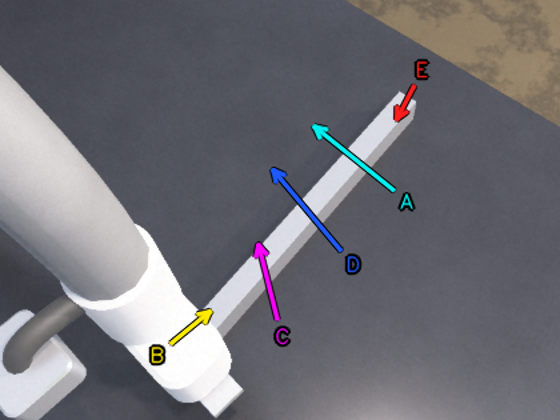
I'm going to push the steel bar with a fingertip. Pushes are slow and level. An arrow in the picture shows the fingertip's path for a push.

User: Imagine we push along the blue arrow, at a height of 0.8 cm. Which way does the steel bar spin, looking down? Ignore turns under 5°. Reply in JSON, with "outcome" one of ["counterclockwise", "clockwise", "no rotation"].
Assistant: {"outcome": "clockwise"}
